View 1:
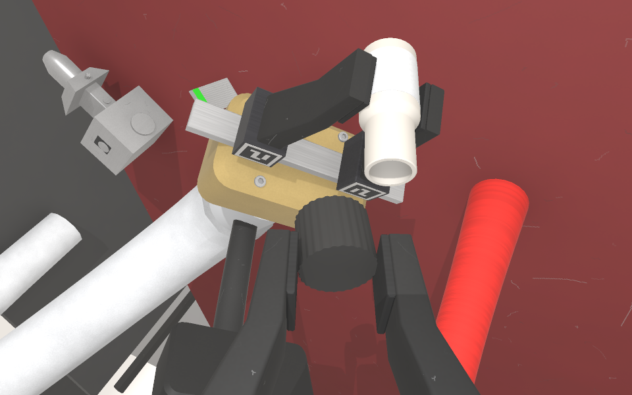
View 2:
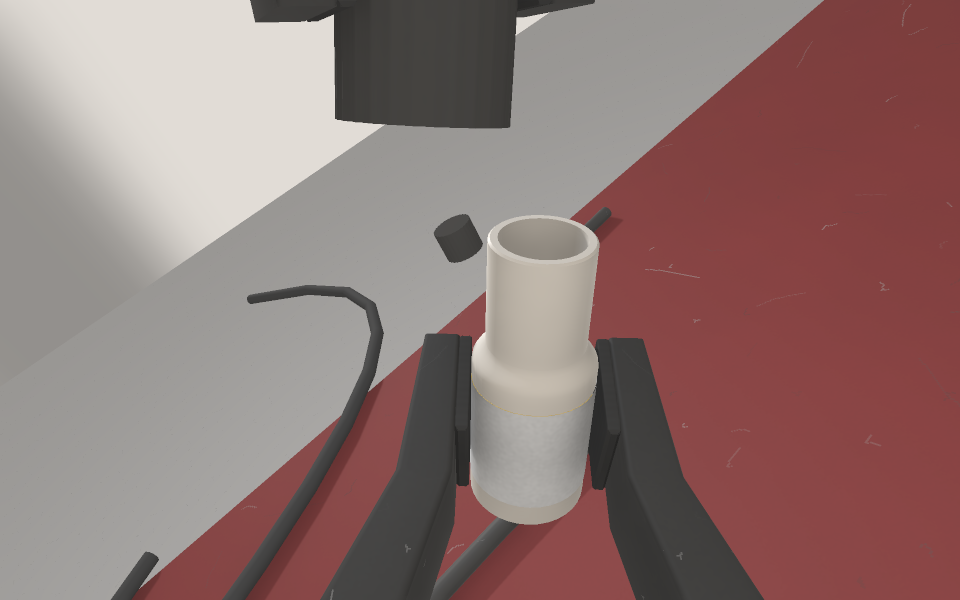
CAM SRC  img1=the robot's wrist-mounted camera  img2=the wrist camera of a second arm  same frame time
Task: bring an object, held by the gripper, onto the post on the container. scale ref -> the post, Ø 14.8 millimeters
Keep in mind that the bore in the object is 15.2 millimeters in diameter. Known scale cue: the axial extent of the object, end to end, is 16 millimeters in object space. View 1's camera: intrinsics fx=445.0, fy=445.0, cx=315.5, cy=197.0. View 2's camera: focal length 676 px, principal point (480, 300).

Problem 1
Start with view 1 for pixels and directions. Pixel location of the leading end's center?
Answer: (331, 220)
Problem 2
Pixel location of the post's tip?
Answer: (390, 172)
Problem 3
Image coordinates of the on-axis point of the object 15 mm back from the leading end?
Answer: (338, 268)
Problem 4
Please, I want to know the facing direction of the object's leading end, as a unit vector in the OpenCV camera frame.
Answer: [-0.09, -0.72, 0.69]
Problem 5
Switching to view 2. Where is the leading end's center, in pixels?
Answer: (423, 122)
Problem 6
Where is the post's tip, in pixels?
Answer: (543, 238)
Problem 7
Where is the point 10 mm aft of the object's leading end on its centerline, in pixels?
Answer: (425, 26)
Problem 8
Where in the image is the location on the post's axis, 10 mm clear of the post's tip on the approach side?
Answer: (548, 166)
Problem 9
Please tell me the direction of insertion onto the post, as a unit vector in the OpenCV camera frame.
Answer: [-0.01, 0.85, 0.53]
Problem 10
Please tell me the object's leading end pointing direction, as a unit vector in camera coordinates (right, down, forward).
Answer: [-0.05, 0.96, 0.29]
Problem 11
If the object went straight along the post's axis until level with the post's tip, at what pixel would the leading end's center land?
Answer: (427, 258)
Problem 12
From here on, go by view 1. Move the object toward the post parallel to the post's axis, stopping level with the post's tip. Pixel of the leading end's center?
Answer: (334, 167)
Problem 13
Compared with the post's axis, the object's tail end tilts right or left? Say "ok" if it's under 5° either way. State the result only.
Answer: right
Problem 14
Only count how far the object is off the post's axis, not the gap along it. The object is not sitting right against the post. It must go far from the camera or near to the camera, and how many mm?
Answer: Far from the camera, by 3 mm.
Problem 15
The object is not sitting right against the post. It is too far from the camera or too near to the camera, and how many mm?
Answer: Too near to the camera, by 3 mm.
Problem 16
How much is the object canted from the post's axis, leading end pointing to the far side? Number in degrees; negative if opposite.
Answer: 12
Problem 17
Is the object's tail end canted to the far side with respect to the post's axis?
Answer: no
